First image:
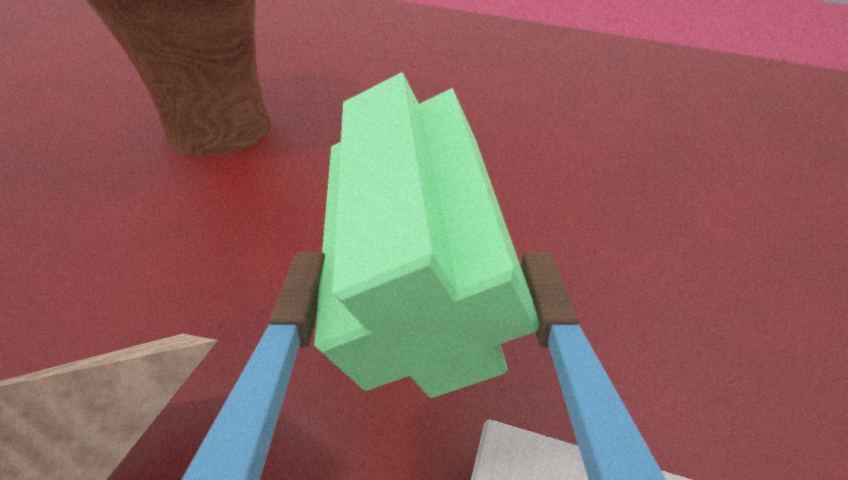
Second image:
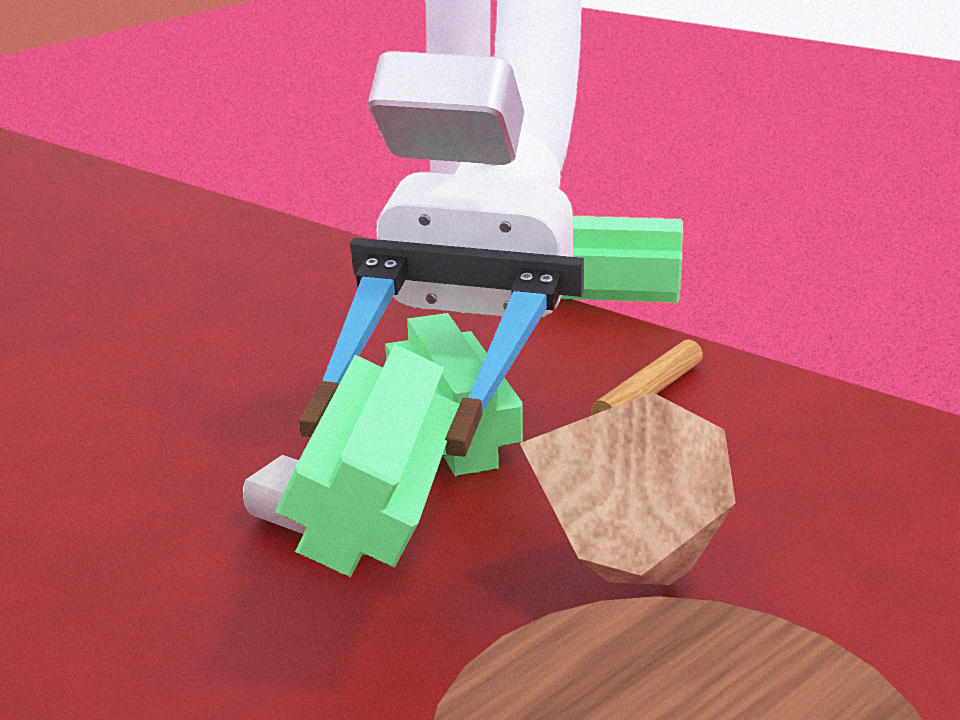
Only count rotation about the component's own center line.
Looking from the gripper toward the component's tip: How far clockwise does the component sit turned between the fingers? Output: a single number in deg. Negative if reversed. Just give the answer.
-25
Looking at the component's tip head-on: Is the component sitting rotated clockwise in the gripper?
yes
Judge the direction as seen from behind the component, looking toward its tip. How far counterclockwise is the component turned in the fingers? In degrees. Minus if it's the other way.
+25
